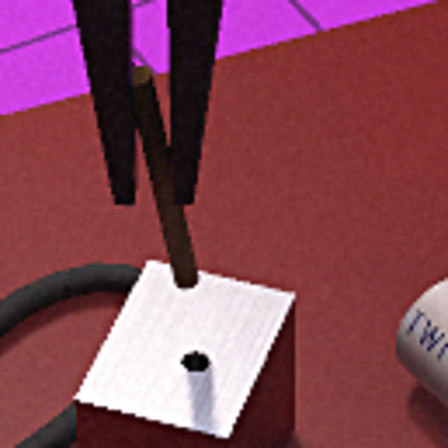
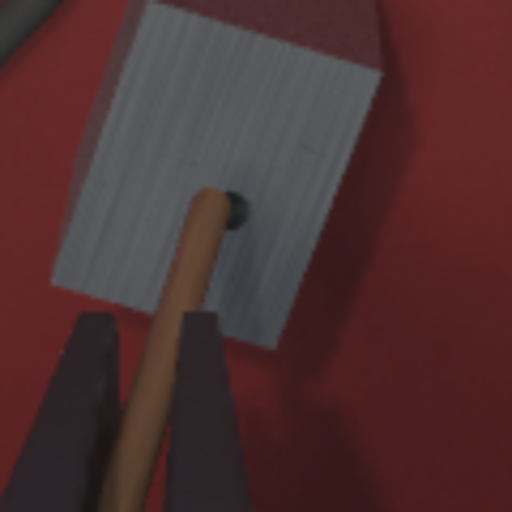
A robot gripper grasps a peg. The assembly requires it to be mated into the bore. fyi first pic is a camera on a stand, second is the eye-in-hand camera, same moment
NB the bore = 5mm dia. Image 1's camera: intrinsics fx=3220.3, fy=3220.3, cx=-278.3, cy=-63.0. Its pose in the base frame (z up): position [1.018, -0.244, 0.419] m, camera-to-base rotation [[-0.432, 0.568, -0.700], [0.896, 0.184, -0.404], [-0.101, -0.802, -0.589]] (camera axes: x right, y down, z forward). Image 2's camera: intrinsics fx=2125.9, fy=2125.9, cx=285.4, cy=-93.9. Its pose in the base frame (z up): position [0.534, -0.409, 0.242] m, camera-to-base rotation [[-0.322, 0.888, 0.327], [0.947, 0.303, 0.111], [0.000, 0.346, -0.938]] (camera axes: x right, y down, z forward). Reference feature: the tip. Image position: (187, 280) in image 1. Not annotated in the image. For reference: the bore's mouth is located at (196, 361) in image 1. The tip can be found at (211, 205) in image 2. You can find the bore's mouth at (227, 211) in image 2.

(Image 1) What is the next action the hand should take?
Tilt the peg's rear end 8° right and 5° farther from the camera, pivoting on its tip. Move the peg 1 mm right and 7 mm closer to the camera. Then guide it straight in.
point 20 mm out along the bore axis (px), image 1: (194, 274)
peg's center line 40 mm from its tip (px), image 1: (148, 114)
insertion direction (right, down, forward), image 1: [0.10, 0.80, 0.59]
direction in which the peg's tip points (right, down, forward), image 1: [0.25, 0.74, 0.63]
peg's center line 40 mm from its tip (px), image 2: (132, 457)
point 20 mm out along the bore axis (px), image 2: (222, 305)
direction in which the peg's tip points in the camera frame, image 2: [0.14, -0.43, 0.89]
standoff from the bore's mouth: 12 mm
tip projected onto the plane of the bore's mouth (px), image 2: (214, 152)
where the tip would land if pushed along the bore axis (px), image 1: (188, 332)
